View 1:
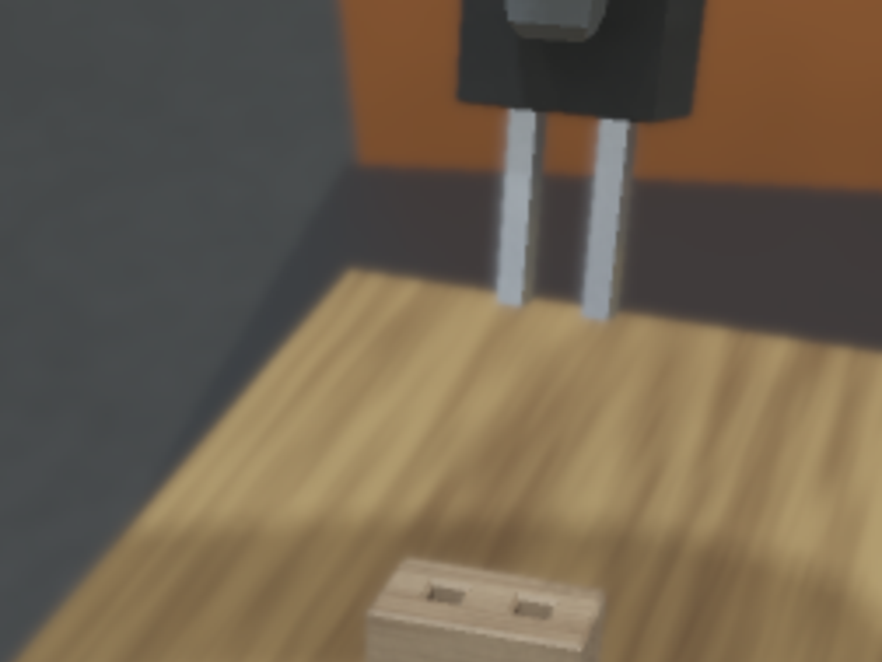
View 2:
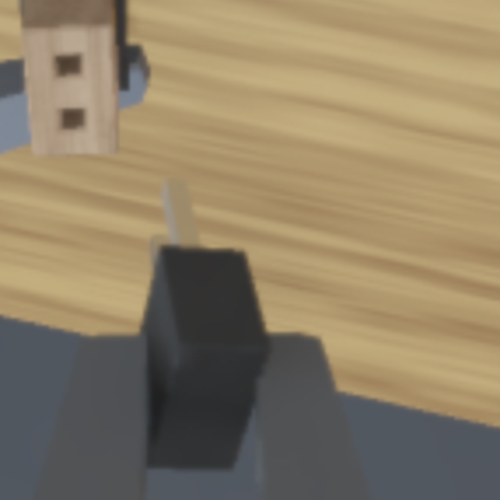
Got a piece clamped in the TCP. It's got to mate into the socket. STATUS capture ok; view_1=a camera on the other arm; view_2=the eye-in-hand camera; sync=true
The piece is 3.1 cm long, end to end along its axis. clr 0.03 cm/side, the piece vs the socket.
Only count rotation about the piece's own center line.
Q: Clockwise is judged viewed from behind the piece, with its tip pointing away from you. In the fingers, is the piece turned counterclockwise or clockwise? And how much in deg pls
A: Clockwise, 12°
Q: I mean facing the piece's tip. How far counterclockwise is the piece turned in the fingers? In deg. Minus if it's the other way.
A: 12
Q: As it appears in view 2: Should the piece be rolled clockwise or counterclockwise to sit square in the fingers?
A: Counterclockwise
